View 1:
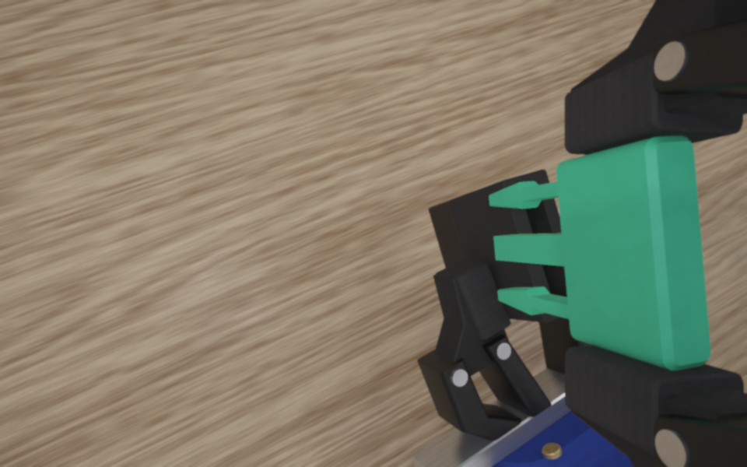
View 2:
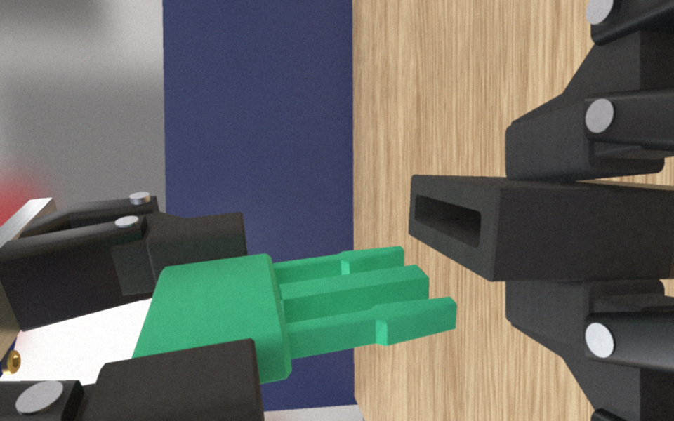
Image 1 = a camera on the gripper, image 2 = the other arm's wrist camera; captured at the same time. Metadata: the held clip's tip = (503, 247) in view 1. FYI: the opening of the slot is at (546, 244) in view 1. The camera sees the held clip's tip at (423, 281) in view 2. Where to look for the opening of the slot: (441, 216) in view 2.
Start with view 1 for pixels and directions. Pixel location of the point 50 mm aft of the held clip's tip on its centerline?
(676, 252)

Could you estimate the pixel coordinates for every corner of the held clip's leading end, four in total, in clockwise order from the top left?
(488, 194), (508, 192), (517, 298), (498, 301)

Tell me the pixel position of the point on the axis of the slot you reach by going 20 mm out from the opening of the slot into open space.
(606, 236)

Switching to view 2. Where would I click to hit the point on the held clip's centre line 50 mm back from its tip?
(158, 323)

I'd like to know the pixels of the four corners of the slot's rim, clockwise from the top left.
(415, 193), (481, 212), (478, 249), (414, 220)

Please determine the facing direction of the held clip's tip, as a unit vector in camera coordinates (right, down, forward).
[0.97, -0.12, 0.19]

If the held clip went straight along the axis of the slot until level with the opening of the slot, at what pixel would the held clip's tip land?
(431, 281)

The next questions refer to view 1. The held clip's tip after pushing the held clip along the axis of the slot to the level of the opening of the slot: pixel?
(499, 247)

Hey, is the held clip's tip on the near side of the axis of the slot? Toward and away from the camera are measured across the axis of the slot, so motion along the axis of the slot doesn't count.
Yes

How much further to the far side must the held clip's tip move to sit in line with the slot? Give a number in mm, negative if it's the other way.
13.9

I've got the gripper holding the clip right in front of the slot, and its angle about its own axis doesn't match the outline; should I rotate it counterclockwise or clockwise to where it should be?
Rotate it 10.1° counterclockwise.

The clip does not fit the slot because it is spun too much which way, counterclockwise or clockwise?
clockwise

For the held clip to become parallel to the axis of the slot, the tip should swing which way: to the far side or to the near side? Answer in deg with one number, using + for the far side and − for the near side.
-6.2

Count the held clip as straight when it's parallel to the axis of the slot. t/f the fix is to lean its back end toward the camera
false

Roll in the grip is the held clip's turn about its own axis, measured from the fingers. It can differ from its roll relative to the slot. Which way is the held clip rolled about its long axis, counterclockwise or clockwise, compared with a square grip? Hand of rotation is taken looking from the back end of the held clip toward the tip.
Counterclockwise

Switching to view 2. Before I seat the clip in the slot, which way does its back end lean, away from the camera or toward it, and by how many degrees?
Toward the camera, by 2.1 degrees.

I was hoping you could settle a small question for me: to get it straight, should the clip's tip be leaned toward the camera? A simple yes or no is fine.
Yes
